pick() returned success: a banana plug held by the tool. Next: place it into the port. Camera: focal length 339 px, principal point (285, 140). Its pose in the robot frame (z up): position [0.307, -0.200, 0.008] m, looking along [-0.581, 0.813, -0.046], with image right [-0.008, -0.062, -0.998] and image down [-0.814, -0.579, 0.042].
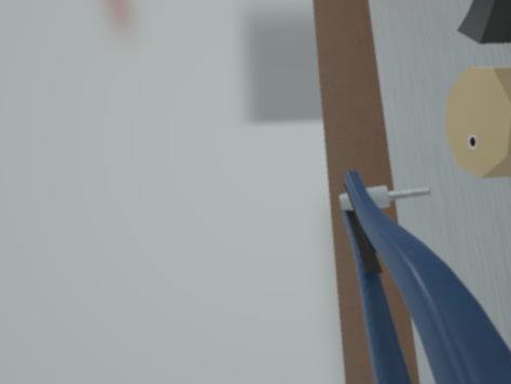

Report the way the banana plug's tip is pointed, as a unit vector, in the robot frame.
[0.19, -0.07, -0.98]
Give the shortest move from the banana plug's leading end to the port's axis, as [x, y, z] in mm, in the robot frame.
[14.3, 14.5, 0.0]
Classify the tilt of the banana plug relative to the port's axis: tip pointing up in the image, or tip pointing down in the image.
up
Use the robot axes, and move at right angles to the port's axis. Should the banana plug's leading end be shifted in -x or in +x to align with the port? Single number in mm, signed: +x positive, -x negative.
+14
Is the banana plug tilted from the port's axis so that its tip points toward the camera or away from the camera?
toward
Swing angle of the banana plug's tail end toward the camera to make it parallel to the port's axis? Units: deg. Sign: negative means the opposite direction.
+11
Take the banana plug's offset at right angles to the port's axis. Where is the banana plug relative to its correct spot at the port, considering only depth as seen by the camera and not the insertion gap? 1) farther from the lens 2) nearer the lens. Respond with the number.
2
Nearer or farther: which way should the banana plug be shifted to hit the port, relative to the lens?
Farther
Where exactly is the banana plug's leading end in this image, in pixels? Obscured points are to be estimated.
(429, 190)
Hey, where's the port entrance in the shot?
(472, 141)
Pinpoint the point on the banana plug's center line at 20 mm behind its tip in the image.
(382, 196)
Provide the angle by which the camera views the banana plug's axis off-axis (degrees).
76°
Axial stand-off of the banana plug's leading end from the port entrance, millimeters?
22 mm
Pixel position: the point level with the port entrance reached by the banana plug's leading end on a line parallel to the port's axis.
(479, 187)
